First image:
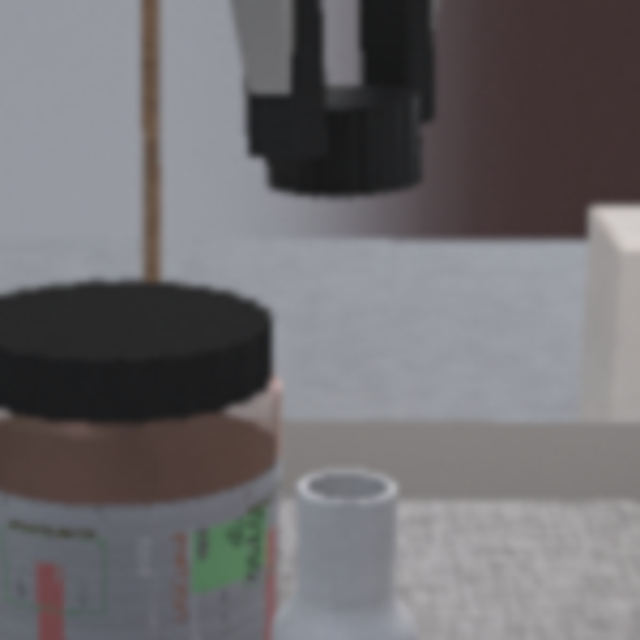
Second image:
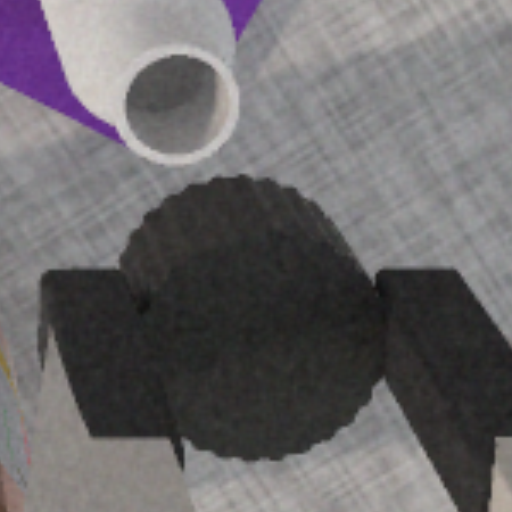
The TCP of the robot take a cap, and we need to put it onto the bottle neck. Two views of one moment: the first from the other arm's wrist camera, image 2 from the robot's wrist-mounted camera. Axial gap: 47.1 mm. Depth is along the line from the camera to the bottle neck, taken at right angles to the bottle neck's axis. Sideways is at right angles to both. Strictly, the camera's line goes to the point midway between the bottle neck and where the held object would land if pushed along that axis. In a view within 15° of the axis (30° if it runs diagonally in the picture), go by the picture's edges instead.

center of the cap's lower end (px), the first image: (344, 182)
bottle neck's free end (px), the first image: (347, 486)
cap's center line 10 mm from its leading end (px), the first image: (342, 115)
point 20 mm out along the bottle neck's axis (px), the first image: (349, 362)
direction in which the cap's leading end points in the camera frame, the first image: [0.04, 0.96, 0.29]
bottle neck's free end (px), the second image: (177, 105)
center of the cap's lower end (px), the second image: (232, 285)
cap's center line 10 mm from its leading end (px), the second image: (255, 333)
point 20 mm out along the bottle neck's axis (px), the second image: (206, 161)
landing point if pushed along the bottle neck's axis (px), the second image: (159, 128)
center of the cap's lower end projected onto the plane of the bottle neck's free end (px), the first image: (338, 479)
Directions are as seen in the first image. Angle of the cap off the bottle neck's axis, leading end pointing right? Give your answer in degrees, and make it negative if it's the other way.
+2
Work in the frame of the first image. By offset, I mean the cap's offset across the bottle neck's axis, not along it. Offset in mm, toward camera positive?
-3 mm
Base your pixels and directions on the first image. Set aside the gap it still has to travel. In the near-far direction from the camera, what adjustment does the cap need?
Move it nearer the camera.
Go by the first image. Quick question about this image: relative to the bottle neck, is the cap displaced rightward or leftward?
It's displaced leftward.
